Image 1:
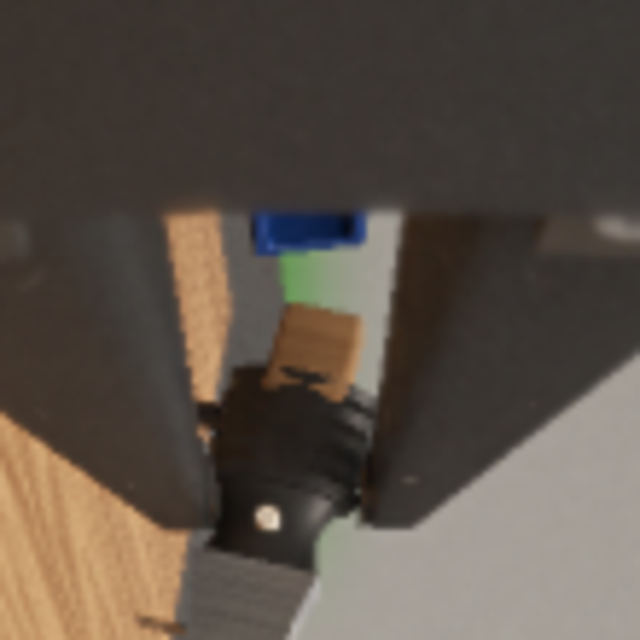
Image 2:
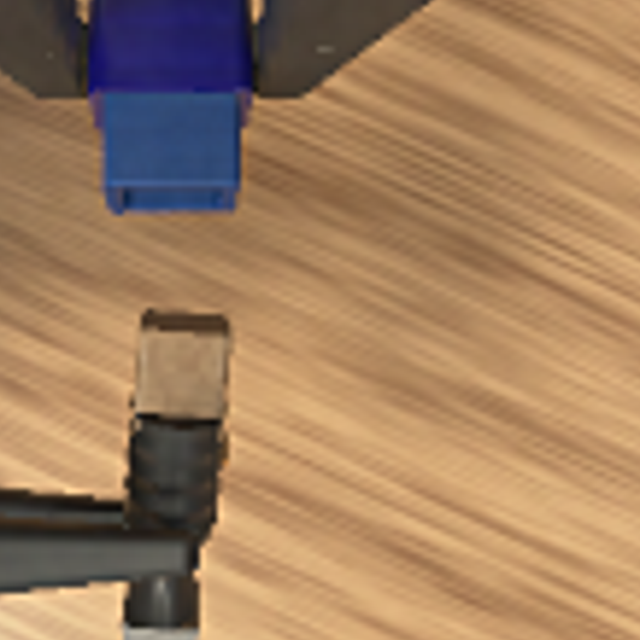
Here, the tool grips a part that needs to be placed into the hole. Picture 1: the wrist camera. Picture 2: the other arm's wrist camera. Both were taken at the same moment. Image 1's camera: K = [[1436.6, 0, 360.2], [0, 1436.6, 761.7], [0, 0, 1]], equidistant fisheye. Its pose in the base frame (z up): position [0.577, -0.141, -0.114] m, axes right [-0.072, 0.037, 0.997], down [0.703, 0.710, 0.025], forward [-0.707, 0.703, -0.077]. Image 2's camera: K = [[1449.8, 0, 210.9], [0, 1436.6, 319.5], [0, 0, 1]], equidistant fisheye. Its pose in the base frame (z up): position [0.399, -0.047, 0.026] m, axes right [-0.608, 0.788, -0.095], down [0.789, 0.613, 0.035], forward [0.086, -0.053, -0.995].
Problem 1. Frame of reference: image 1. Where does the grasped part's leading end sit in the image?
[324, 327]

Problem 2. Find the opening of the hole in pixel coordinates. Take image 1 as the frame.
[310, 226]

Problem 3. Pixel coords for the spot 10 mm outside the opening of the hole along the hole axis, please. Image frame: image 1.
[320, 294]

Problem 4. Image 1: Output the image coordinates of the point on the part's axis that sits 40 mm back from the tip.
[244, 618]

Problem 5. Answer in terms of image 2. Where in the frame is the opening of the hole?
[171, 200]

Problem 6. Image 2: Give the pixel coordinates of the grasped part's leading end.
[185, 322]

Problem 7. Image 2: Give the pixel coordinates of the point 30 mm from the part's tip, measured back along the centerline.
[165, 569]

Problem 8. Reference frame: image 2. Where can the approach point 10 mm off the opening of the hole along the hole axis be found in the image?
[172, 287]

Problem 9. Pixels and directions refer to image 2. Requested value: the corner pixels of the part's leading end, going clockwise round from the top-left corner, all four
[144, 308], [228, 315], [230, 336], [140, 328]

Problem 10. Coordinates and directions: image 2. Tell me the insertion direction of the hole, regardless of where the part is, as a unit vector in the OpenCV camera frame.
[-0.01, -0.99, 0.14]

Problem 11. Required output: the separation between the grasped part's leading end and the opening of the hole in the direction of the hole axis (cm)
1.4 cm

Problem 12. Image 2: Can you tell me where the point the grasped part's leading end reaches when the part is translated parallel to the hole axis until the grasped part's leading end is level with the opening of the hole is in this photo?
[184, 199]

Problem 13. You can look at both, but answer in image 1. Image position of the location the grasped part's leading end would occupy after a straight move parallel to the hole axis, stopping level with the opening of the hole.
[310, 231]

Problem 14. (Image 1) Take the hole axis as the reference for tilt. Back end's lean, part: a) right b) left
b

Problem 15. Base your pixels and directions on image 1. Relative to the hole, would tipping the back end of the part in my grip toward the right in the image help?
Yes

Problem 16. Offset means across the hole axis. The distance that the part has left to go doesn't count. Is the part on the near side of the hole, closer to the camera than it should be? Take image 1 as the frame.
No

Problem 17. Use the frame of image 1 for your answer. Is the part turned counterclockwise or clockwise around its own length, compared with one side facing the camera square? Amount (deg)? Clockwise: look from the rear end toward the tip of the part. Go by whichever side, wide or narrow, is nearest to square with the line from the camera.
Can't tell exactly from this view: somewhere between 4° clockwise and 30° counterclockwise. I'd look again from closer, or from another side.

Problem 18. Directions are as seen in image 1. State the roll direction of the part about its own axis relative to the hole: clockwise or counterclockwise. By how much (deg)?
0°

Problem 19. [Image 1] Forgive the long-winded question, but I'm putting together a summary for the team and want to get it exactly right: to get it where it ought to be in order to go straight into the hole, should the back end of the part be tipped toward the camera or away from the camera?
Away
